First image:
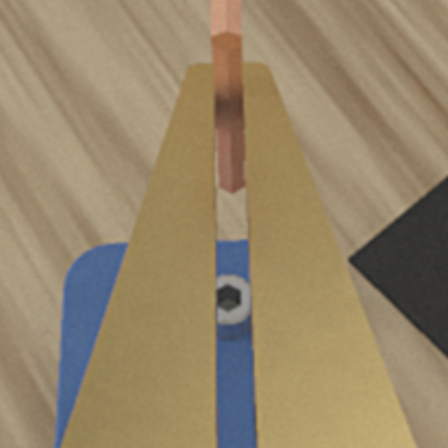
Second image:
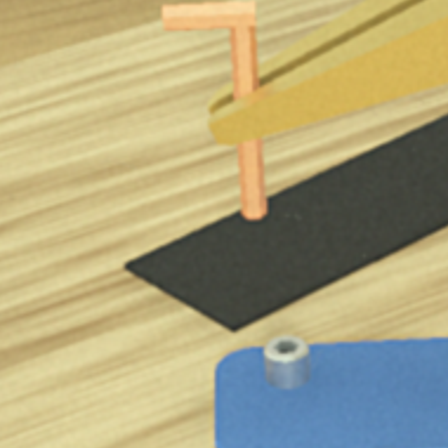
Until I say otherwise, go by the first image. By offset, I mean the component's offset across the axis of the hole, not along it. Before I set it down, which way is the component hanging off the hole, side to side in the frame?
Right
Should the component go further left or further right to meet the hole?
left
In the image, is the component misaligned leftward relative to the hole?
No
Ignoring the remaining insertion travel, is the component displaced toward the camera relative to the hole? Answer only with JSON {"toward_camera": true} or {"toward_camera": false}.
{"toward_camera": false}
